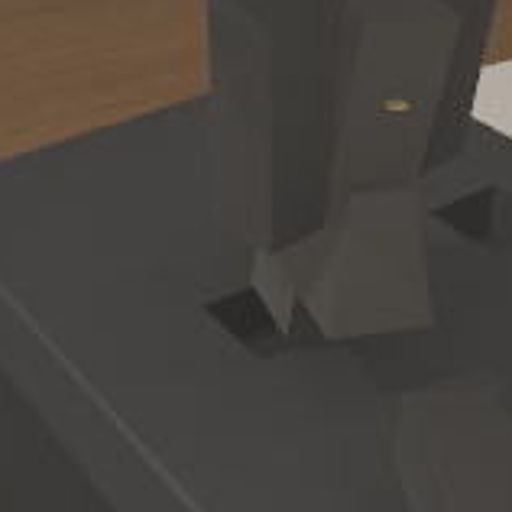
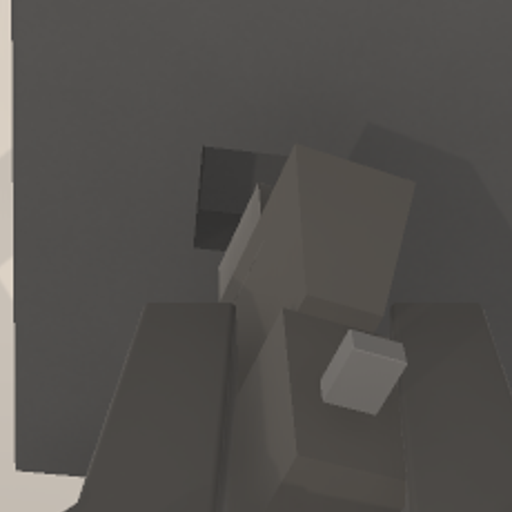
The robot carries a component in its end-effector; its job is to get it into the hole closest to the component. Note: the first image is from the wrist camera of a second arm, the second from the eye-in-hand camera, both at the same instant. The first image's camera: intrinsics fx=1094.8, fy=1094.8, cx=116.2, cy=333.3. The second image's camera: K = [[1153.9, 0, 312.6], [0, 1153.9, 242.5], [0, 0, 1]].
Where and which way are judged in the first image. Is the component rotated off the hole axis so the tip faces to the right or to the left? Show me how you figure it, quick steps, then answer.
Tip at (311, 306)
30 mm back along its center line: (357, 94)
If it were straight, that would be at (330, 95)
The difference has a component of 27.5 px to the right
At about 9.1 px/mm, that's 27.5 / 9.1 = 3.0 mm
Its rear end leans asin(3.0 / 30) = 6° that way, so its tip points to the left
Answer: left
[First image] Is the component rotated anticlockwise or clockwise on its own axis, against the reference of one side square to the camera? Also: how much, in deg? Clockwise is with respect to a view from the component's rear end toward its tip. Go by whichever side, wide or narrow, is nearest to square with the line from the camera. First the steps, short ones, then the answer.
Across its tip, its midline runs from (269, 311) to (352, 301)
Square to the camera, that would run from (267, 297) to (356, 315)
So it's rolled about 31° anticlockwise
Answer: anticlockwise, 31 degrees
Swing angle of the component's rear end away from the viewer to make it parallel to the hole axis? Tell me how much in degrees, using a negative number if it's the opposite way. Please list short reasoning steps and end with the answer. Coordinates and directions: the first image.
If it were straight, the component would be seen about 52° from end-on
It's seen about 54° from end-on
Its rear end leans 54 - 52 = 2° away from the viewer, so its tip points toward the viewer
Answer: -2
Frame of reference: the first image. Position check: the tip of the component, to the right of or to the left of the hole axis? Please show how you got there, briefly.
Tip at (311, 306), hole at (272, 315)
Gap along the axis ≈ 1.6 mm
Pushed straight in, it lands at (310, 316)
Its miss has a component of 37.7 px to the right
Scale that way ≈ 7.77 px/mm
Offset = 37.7 / 7.77 = 4.9 mm
Answer: right
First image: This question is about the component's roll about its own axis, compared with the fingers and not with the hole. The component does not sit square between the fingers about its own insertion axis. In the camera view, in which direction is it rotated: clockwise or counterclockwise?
Clockwise
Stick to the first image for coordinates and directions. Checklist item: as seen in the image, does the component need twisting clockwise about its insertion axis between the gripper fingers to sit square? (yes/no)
No
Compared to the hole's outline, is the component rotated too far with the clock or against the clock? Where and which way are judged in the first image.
with
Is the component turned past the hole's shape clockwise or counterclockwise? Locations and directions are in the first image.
clockwise
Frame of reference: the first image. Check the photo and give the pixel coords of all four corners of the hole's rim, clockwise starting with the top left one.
(201, 306), (282, 273), (345, 323), (262, 361)
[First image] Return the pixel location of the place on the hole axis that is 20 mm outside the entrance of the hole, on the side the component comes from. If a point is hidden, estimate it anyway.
(280, 183)
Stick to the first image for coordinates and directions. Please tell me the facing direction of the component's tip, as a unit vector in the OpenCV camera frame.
[-0.06, 0.77, 0.63]
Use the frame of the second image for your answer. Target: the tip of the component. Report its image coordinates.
(288, 238)
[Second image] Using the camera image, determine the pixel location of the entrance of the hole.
(256, 205)
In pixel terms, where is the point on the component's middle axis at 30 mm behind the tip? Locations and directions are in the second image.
(310, 428)
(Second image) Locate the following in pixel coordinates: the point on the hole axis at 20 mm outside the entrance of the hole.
(248, 309)
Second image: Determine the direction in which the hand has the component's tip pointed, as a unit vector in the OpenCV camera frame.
[-0.08, -0.58, 0.81]
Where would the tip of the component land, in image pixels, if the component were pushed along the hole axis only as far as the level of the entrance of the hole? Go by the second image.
(288, 230)
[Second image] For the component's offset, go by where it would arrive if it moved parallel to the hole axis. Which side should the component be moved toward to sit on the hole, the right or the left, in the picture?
left
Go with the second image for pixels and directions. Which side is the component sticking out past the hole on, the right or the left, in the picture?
right
